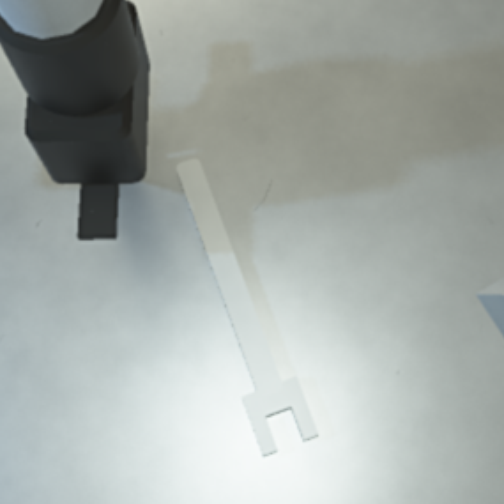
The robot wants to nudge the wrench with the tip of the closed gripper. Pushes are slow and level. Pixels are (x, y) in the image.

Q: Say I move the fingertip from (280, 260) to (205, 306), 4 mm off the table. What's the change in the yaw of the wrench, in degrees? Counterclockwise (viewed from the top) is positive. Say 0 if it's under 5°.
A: 22
